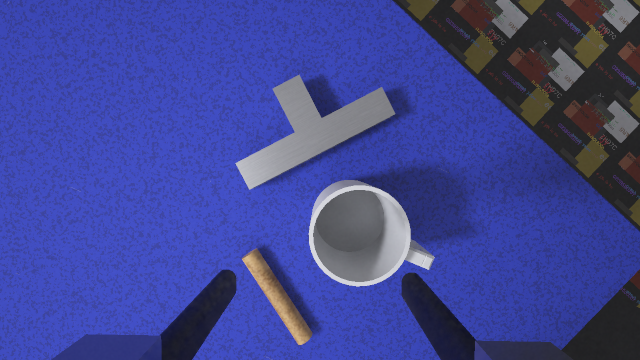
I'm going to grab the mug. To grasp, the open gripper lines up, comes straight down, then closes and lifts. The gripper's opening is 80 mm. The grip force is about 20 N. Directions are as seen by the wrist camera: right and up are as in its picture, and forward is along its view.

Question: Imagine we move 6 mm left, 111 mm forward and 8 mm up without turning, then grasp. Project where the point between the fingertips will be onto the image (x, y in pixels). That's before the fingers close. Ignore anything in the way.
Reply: (312, 231)

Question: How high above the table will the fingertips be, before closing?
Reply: 71 mm

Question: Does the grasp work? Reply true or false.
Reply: true
